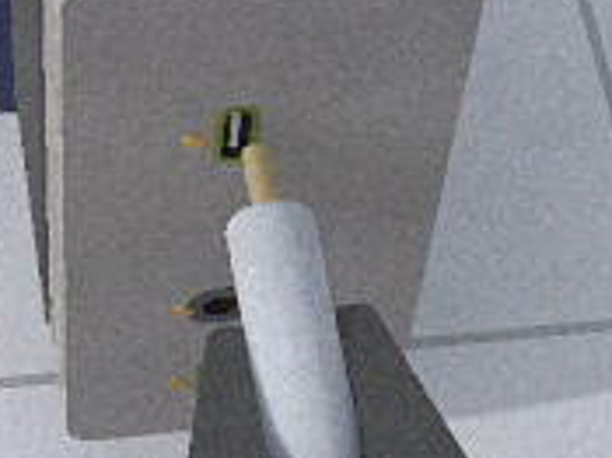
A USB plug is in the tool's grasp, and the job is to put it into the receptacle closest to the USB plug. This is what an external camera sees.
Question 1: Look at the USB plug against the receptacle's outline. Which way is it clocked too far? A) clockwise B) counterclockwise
B
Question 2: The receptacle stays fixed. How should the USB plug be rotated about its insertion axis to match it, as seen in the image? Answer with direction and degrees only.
clockwise 10 degrees
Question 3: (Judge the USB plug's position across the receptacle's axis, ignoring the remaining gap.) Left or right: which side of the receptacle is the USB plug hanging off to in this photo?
right
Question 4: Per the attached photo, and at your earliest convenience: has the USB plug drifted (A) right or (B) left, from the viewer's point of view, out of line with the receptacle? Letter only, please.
A
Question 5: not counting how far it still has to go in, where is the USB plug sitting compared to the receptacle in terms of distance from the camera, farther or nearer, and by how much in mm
farther, 1 mm
